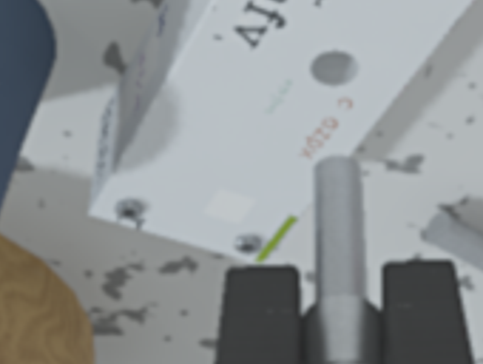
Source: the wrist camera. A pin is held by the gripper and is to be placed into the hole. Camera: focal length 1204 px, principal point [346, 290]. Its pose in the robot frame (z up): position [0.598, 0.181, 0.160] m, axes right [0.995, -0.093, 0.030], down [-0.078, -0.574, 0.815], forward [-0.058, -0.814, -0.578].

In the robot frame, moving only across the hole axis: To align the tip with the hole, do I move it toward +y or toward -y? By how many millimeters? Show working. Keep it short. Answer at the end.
Move to the right ≈ 0.1 mm, along [1.00, -0.08, 0.00]
Move further from the camera ≈ 0.1 mm, along [-0.08, -1.00, 0.00]
y: 0.1 × -0.08 + 0.1 × -1.0 = -0.1 mm
=> 0.1 mm -y

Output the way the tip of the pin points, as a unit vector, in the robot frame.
[0.00, 0.00, -1.00]

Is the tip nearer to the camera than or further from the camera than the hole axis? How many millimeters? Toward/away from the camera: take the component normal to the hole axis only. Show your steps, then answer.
Tip at [337, 171], hole at [334, 68]
Gap along the axis ≈ 20.5 mm
Pushed straight in, it lands at [333, 68]
Its miss has a component of 0.4 px nearer to the camera
Scale that way ≈ 4.85 px/mm
Offset = 0.4 / 4.85 = 0.1 mm
=> 0.1 mm nearer

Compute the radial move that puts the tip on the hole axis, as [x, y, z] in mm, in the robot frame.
[0.1, -0.1, 0.0]

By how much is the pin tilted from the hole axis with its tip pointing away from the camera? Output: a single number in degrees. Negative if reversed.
0
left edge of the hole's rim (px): [309, 69]
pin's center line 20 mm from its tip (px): [341, 287]
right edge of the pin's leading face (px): [362, 170]
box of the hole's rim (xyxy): [309, 50, 358, 86]
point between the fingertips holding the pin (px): [342, 313]
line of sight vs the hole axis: 44°
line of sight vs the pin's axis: 49°
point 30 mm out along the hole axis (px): [339, 225]
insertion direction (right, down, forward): [-0.03, -0.82, 0.58]
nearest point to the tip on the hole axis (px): [338, 172]
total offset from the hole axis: 0.1 mm
